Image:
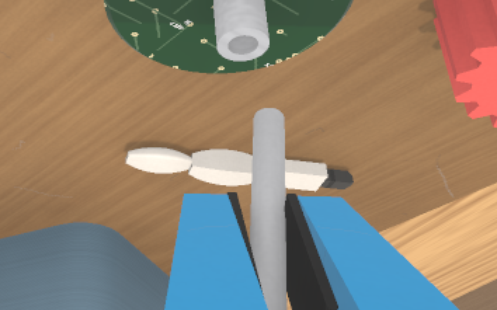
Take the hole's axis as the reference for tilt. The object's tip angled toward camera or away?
away

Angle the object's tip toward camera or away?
toward

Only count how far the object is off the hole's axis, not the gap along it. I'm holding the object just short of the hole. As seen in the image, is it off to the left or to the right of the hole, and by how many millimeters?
To the right, 2.4 mm

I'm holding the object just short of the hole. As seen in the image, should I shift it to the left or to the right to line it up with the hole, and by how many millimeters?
To the left, 2.4 mm

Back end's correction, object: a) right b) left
a

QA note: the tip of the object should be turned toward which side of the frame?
Left

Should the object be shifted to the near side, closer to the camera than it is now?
No
